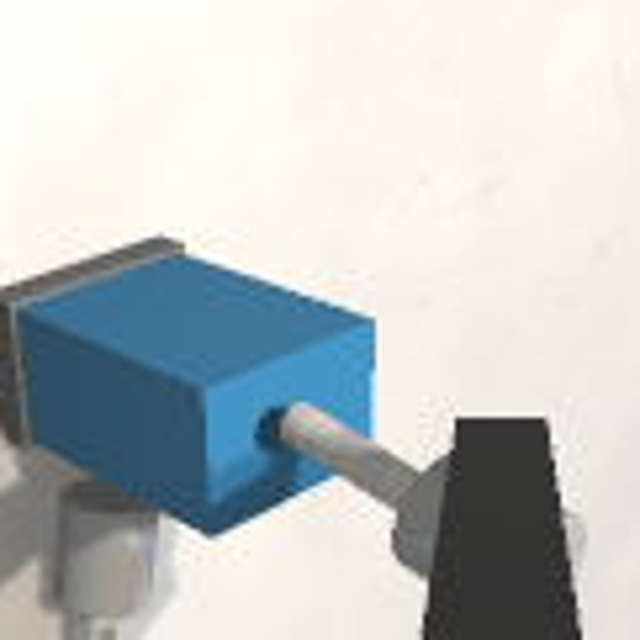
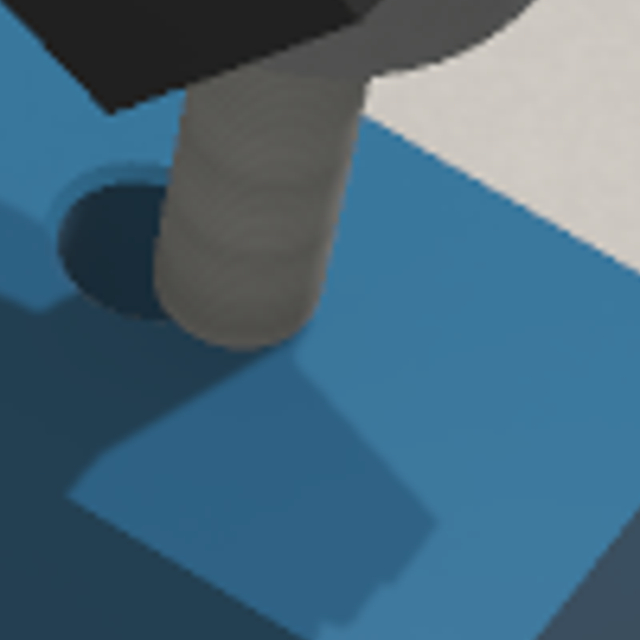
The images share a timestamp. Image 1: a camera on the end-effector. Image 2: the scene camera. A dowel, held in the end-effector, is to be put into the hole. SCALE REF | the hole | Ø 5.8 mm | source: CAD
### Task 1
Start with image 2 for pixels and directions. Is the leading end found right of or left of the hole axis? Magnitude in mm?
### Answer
3 mm right

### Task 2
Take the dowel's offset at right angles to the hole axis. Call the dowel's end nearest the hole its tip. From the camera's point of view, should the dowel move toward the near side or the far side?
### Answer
Toward the far side.

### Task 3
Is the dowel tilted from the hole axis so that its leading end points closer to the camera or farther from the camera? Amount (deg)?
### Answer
8 degrees farther

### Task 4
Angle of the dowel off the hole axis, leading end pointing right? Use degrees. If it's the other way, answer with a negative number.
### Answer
2

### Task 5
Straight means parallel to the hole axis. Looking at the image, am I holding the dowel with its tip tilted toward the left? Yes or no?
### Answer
No
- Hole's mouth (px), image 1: (274, 431)
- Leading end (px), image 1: (296, 422)
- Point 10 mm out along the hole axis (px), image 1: (332, 456)
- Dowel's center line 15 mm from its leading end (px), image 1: (385, 477)
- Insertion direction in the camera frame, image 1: [-0.79, -0.36, 0.49]
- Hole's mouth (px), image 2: (147, 241)
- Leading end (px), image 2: (237, 276)
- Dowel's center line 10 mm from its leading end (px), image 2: (273, 105)
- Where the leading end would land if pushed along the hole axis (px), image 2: (234, 287)
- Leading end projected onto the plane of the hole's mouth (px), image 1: (293, 421)
